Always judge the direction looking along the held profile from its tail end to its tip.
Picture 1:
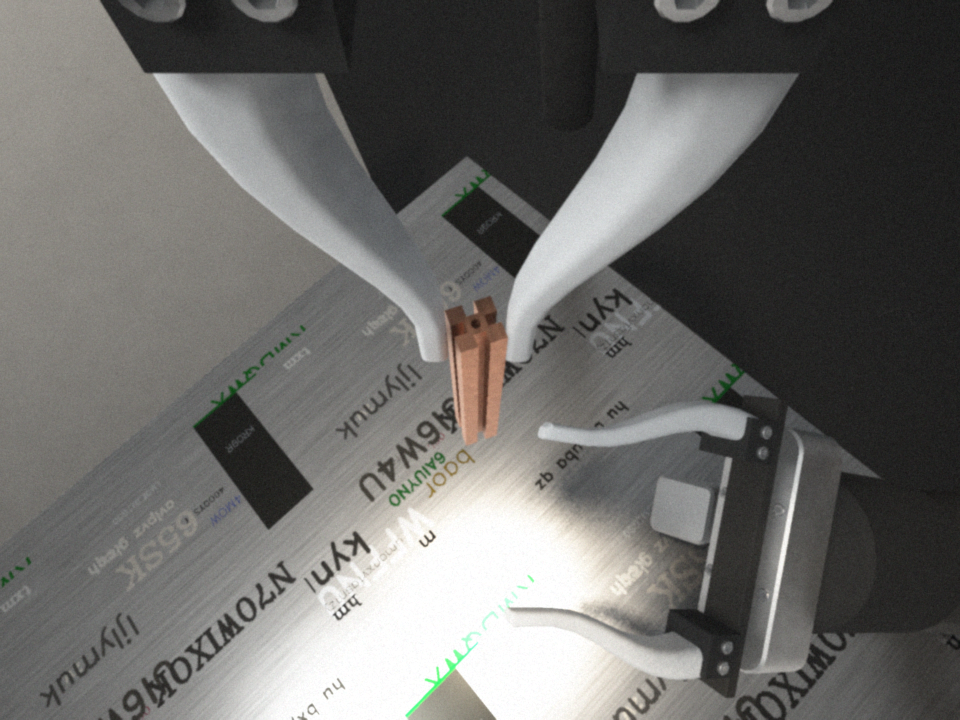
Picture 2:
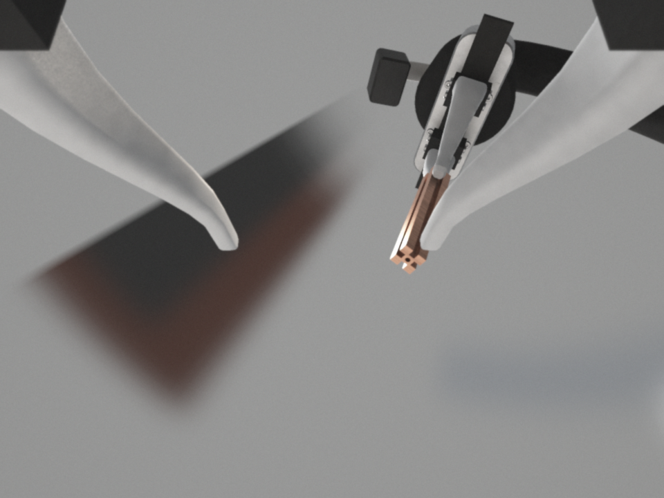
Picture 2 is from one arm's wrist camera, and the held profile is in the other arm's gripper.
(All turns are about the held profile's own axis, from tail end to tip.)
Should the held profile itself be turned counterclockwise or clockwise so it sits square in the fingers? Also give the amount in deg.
clockwise, 20°
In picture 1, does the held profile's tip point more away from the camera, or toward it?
away
